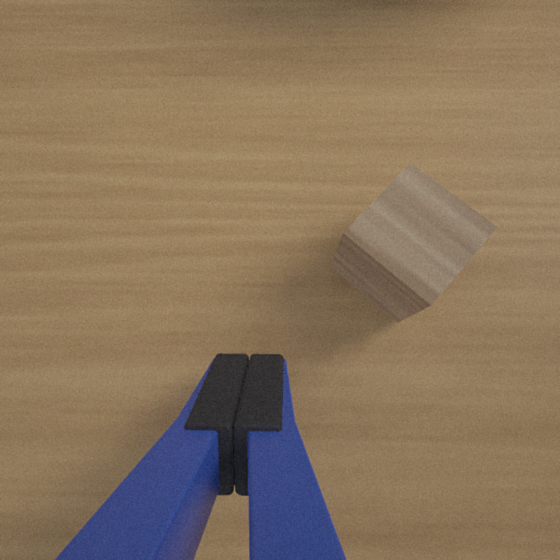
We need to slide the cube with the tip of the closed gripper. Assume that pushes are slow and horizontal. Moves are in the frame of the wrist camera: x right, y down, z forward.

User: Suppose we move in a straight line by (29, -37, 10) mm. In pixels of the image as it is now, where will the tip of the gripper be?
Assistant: (349, 251)

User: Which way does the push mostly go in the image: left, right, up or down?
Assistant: up

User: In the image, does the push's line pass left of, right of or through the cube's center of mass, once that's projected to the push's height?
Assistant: Left of it

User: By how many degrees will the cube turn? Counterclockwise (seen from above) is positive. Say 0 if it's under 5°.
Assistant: -33
